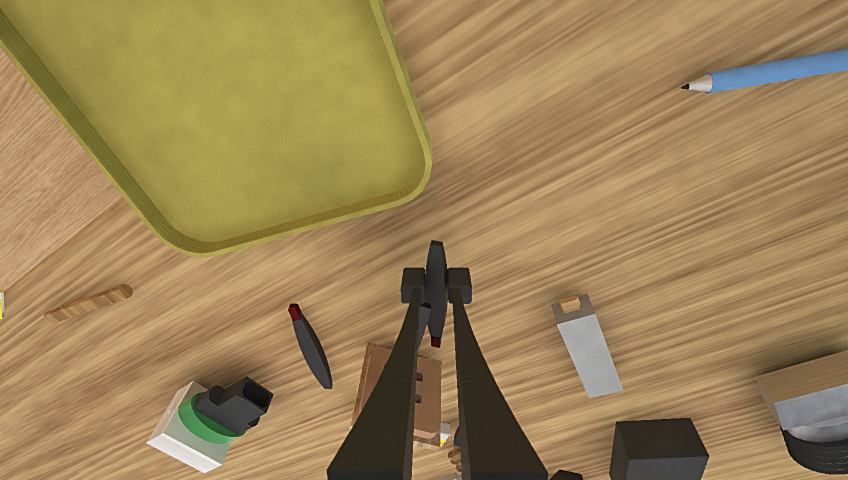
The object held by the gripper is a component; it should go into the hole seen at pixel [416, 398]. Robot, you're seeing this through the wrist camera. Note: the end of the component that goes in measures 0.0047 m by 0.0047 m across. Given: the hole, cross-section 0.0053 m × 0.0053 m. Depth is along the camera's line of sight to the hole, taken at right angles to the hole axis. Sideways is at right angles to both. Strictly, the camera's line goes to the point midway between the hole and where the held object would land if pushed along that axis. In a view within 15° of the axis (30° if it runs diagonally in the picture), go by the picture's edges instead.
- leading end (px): [436, 344]
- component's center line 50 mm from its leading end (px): [436, 278]
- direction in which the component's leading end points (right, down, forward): [0.02, 0.75, 0.66]
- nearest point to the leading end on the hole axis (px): [433, 368]
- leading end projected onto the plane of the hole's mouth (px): [420, 374]
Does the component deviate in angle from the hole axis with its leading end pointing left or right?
right
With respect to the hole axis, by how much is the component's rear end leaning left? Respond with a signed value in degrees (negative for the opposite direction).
16
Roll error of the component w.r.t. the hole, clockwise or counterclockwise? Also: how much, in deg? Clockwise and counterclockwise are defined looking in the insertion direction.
Hard to tell from this view: probably between 35° clockwise and 3° clockwise. A closer look or another angle would help.
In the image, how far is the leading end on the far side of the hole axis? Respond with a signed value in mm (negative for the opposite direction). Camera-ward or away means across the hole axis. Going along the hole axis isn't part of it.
14.7
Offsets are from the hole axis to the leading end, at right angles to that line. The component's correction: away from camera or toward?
Toward the camera.
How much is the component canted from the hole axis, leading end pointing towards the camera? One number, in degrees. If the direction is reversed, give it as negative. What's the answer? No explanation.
-13
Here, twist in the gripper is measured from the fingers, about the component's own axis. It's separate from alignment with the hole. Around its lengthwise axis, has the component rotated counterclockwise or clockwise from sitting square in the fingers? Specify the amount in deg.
Unclear from this view: probably between 39° clockwise and 7° clockwise. I'd look again from closer, or from another side.
